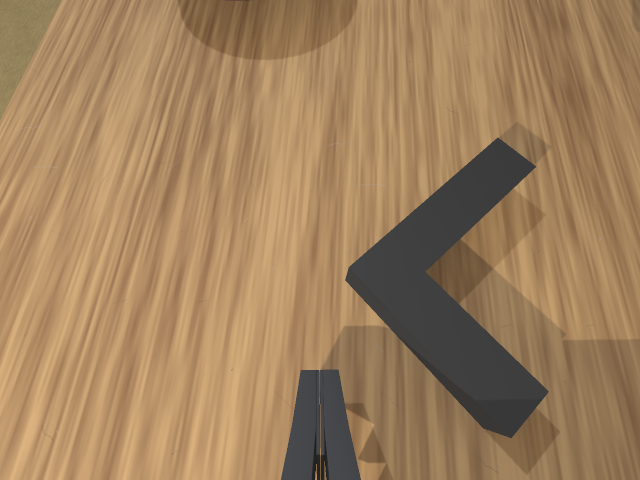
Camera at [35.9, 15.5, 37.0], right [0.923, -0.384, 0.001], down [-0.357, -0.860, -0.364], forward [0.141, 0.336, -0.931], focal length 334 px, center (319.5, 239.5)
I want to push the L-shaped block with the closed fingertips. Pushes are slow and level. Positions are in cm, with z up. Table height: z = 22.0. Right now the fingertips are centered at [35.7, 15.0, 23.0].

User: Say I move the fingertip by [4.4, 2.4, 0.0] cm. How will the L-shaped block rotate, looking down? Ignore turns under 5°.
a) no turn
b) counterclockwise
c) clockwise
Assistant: c
